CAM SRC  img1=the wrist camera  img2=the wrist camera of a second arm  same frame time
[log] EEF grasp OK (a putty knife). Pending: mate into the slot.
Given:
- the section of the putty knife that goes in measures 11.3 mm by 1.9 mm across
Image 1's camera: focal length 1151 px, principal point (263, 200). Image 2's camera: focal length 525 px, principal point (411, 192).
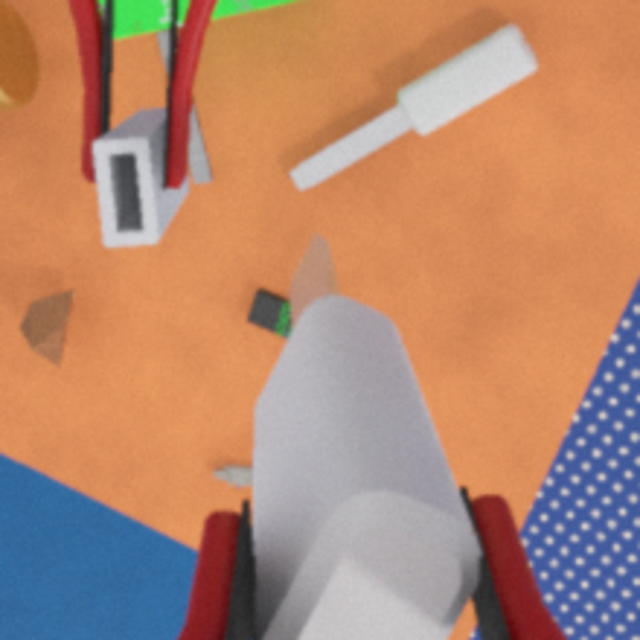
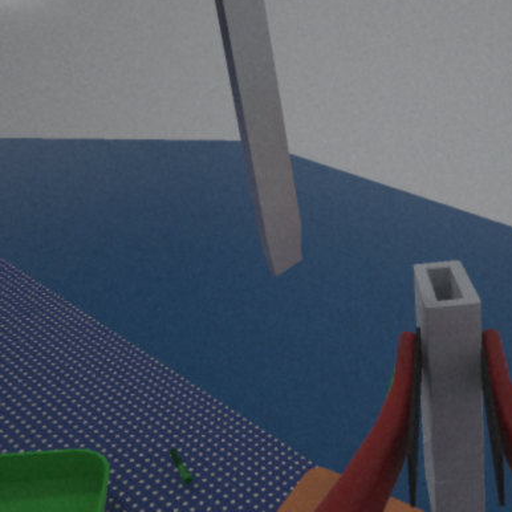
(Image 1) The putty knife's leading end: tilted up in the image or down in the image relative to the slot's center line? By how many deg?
Up, 1.2°

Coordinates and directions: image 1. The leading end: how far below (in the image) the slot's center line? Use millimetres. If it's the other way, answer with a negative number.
11.1

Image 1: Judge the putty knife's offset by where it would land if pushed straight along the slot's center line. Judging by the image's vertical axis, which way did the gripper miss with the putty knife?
Down

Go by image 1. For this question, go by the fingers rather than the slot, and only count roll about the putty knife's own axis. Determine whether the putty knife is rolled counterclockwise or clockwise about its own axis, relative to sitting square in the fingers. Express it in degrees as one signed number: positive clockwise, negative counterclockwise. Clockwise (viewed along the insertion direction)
30.6

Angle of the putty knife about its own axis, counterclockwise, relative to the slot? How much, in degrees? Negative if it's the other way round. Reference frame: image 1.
-30.5

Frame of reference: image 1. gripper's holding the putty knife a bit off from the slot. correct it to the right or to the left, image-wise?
to the left

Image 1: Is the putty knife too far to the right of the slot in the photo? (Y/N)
Y

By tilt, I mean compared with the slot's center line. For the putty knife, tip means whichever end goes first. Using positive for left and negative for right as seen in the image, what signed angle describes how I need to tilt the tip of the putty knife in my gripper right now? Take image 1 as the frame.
-2.8°

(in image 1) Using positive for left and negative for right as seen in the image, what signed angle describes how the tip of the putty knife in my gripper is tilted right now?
2.8°
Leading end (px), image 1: (306, 255)
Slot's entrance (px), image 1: (125, 193)
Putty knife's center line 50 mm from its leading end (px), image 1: (321, 347)
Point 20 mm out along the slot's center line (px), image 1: (106, 215)
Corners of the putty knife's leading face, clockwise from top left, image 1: (314, 232), (319, 234), (297, 277), (293, 275)
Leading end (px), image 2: (287, 267)
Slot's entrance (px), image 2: (444, 282)
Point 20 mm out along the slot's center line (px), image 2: (440, 181)
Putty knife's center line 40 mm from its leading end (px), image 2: (253, 76)
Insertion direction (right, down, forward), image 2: [0.05, 0.96, 0.27]
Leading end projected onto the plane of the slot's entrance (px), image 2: (287, 268)
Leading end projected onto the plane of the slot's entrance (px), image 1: (306, 255)
